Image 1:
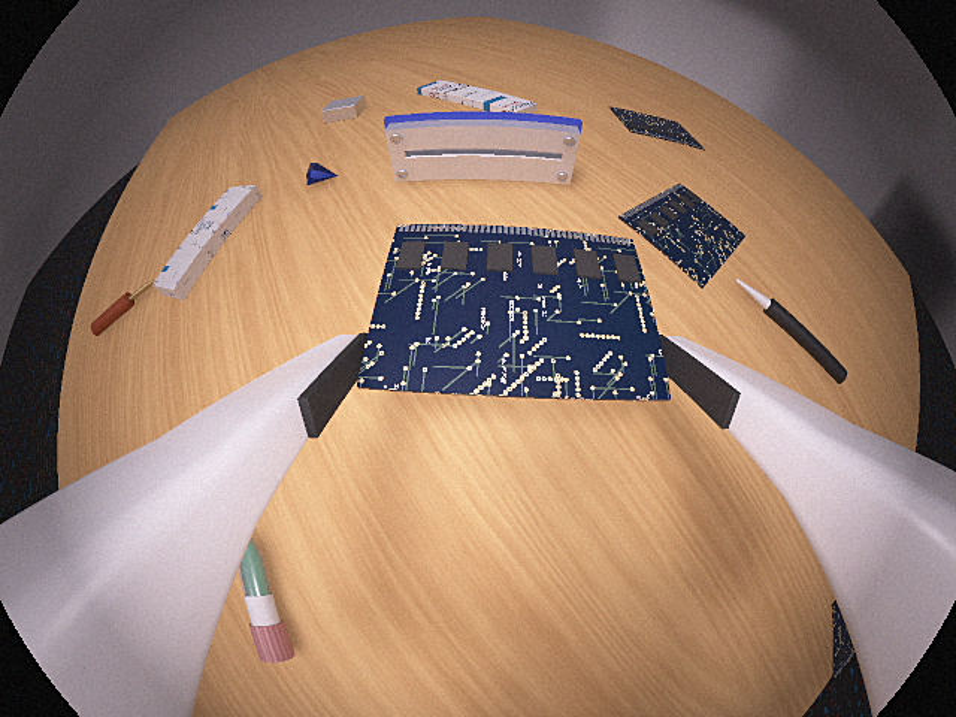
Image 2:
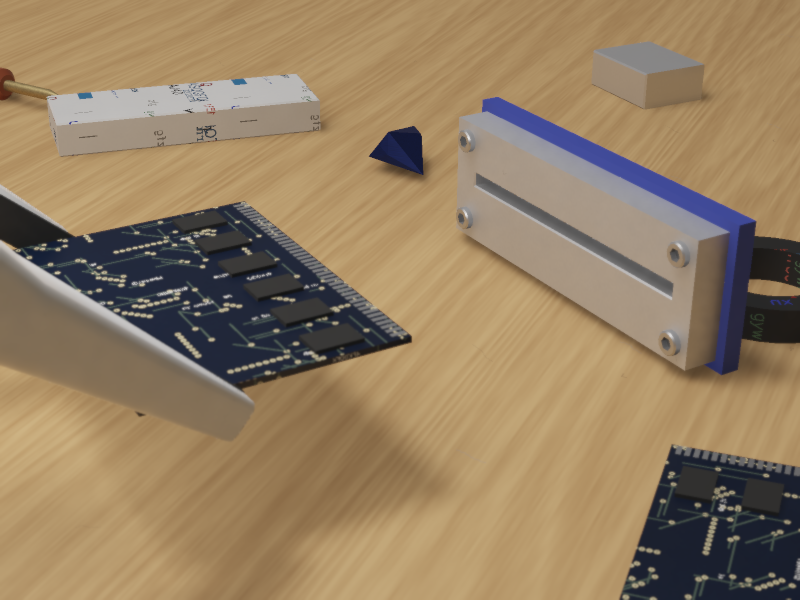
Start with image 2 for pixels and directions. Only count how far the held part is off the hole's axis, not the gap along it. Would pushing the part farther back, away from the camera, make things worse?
No
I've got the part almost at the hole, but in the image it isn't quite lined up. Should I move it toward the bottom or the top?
bottom
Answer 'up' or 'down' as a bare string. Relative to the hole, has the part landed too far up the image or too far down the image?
up
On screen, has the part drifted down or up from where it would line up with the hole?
Up
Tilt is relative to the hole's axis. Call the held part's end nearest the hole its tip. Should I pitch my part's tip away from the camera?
Yes.
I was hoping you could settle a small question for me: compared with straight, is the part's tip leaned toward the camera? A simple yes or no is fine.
Yes
